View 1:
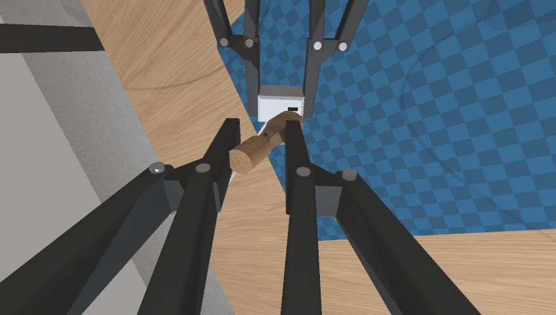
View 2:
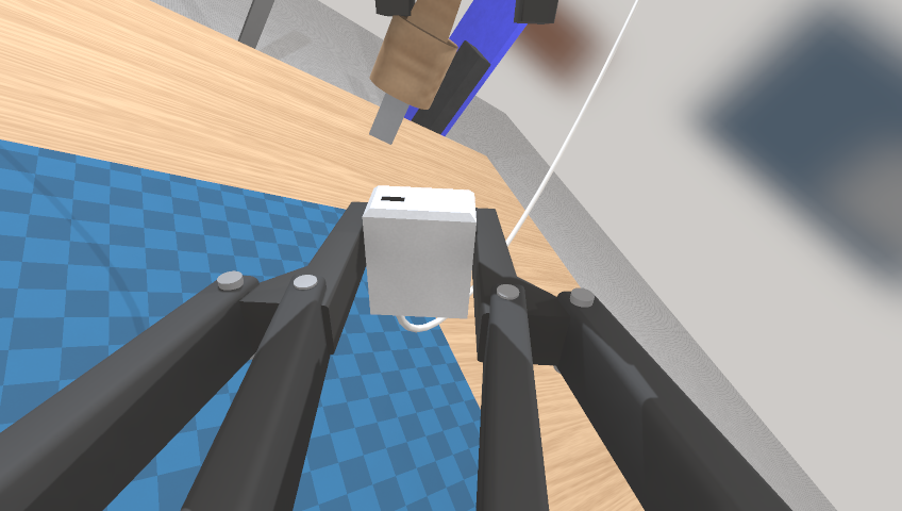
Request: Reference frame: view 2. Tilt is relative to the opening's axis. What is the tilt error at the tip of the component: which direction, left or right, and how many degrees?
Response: Left, 25°

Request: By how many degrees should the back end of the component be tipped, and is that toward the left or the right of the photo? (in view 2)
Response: 25°, toward the left.

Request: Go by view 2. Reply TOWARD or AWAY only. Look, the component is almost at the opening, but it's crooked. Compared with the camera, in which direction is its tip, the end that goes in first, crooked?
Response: AWAY

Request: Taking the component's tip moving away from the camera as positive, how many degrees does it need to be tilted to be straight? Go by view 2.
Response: -4°

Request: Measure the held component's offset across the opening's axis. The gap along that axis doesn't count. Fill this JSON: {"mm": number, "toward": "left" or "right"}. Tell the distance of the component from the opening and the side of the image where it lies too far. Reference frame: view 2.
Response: {"mm": 2.6, "toward": "left"}

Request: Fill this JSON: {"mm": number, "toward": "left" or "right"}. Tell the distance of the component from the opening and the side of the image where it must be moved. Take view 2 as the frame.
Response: {"mm": 2.6, "toward": "right"}
